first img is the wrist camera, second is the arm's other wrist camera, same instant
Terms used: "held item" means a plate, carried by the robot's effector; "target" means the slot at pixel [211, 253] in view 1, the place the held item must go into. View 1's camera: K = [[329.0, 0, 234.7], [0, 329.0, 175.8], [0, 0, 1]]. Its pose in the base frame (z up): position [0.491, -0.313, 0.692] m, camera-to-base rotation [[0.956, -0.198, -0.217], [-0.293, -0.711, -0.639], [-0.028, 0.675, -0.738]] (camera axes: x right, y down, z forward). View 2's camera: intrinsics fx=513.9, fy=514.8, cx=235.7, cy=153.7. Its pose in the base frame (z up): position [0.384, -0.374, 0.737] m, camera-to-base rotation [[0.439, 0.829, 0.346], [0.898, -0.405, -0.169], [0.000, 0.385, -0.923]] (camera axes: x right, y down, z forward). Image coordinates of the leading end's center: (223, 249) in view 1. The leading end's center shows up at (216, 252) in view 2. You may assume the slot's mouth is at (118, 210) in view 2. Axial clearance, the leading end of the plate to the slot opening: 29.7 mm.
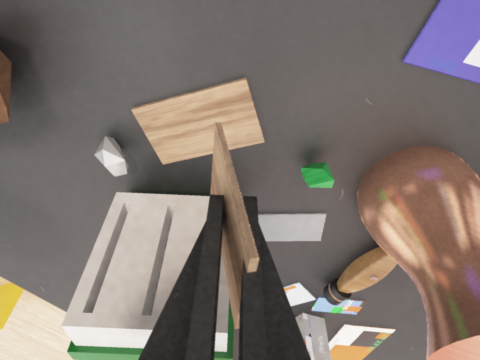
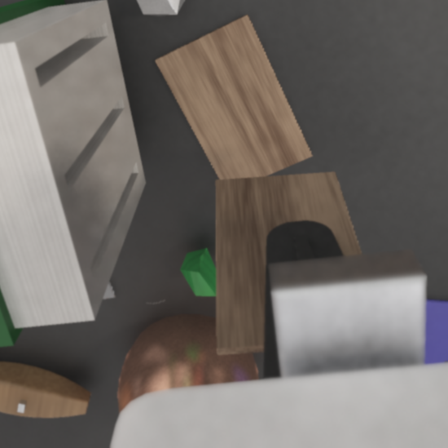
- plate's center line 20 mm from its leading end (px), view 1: (227, 215)
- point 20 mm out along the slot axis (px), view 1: (210, 228)
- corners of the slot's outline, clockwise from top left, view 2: (136, 162), (138, 172), (93, 279), (89, 265)
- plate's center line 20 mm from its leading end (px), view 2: (289, 247)
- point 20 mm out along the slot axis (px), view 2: (183, 203)
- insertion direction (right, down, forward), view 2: [-0.99, 0.11, 0.05]
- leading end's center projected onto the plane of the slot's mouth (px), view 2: (110, 263)
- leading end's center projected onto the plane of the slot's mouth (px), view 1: (222, 288)

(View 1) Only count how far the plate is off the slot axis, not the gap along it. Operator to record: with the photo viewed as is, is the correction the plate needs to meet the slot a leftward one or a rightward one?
Leftward

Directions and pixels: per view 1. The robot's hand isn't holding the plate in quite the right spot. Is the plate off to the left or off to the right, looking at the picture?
It's off to the right.

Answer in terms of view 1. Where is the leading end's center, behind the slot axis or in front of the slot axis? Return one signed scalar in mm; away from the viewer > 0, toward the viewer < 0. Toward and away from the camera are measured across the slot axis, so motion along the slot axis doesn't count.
-18.5

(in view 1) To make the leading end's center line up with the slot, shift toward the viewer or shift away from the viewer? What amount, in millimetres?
18.5 mm away

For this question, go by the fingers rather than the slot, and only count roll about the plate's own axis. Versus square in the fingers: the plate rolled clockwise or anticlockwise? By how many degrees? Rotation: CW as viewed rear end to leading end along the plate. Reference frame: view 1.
12° anticlockwise

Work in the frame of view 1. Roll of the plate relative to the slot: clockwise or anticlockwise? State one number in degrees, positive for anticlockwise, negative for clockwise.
+12

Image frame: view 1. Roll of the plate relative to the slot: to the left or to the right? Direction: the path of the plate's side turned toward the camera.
right

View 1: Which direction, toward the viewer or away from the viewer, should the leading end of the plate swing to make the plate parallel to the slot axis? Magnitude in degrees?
1° away

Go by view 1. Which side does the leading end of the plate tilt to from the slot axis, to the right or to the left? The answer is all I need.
left

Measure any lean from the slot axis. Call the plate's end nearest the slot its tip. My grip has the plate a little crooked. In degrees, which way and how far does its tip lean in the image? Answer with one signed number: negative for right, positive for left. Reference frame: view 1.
4°

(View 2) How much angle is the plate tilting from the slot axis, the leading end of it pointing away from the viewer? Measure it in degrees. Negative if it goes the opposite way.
-3

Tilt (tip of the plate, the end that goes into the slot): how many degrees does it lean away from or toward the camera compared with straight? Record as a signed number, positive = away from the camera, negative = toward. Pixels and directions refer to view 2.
-3°
